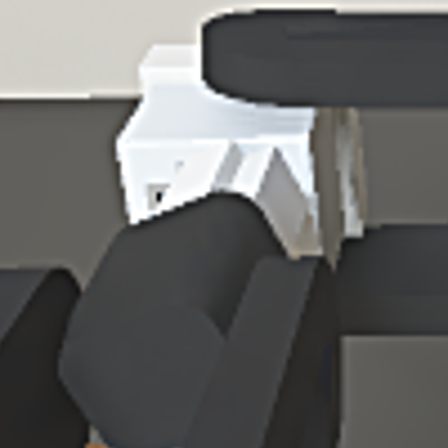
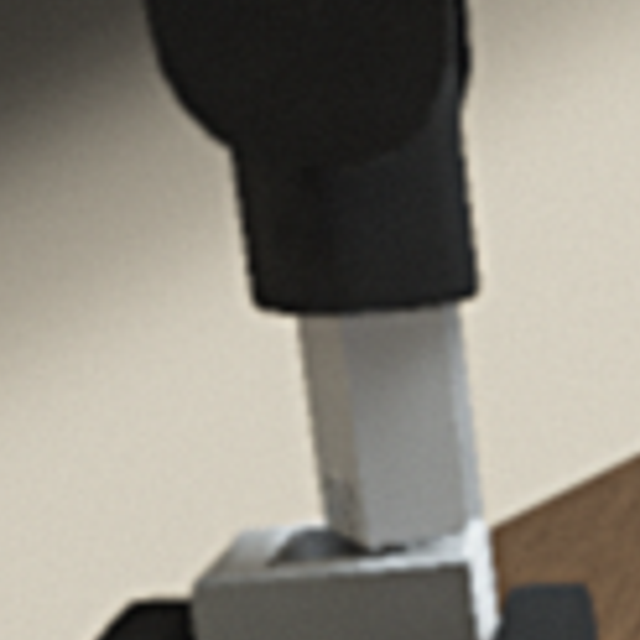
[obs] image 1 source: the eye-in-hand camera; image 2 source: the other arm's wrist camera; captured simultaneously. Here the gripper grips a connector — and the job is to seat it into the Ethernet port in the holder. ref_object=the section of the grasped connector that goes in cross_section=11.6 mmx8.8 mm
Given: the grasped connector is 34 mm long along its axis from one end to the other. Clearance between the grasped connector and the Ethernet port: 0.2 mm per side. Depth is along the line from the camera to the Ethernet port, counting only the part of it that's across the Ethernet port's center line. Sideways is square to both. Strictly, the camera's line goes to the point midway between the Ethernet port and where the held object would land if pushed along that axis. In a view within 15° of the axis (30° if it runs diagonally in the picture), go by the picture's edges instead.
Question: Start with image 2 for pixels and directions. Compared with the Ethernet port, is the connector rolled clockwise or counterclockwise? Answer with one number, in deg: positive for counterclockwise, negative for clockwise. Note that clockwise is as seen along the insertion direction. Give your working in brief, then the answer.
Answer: Across its leading end, its midline runs from (328, 540) to (457, 520)
Matched to the Ethernet port, that would run from (327, 536) to (461, 523)
So it's rolled about 21° counterclockwise
Answer: +21

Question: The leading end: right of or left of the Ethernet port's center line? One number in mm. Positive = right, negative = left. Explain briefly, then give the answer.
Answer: Leading end at (394, 530), Ethernet port at (347, 540)
Gap along the axis ≈ 0.8 mm
Pushed straight in, it lands at (395, 541)
Its miss has a component of 47.9 px right
Scale that way ≈ 15.33 px/mm
Offset = 47.9 / 15.33 = 3.1 mm
Answer: +3.1

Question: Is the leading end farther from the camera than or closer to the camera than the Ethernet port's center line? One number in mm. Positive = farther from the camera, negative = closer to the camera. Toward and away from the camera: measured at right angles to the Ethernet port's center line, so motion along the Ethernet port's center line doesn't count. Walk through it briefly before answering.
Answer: Image 2: leading end at (394, 530), Ethernet port at (347, 540)
Image 1: leading end at (238, 194), Ethernet port at (224, 223)
Let g be the gap along the axis, d the offset away from image 2's camera, and s the offset to the right in image 2
s ≈ 3.1 mm
In image 2 it looks 0.3 mm out along the axis: 0.98 g + 0.17 d = 0.3
In image 1 it looks 0.2 mm across the axis (right is positive): -0.82 d - 0.57 s = 0.2
Solving: g = 0.7 mm, d = -2.4 mm
Answer: -2.4

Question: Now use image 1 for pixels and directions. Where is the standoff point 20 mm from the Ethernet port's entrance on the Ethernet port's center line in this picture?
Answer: (180, 325)

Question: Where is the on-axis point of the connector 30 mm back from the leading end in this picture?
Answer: (170, 354)

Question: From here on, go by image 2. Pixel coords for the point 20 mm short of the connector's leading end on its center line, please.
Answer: (356, 229)

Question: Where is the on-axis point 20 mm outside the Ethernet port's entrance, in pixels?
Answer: (308, 243)

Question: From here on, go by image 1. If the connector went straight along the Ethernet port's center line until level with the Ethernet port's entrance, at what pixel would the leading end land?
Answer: (240, 190)
